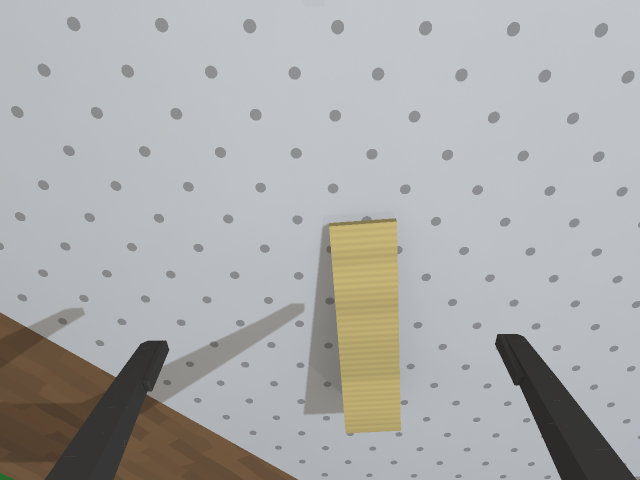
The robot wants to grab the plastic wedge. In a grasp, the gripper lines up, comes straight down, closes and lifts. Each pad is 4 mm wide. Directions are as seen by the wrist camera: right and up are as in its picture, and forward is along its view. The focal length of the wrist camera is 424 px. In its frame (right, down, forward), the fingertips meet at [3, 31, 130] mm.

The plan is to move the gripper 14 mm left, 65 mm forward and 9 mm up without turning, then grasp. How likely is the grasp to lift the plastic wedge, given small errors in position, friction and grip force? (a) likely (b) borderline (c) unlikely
c
